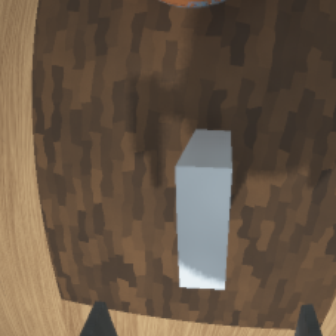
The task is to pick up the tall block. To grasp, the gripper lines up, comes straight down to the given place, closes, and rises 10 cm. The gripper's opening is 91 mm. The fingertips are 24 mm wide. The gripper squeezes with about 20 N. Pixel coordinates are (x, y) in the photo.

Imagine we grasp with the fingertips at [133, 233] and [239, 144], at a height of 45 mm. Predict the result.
It's held firmly, and lifts cleanly.
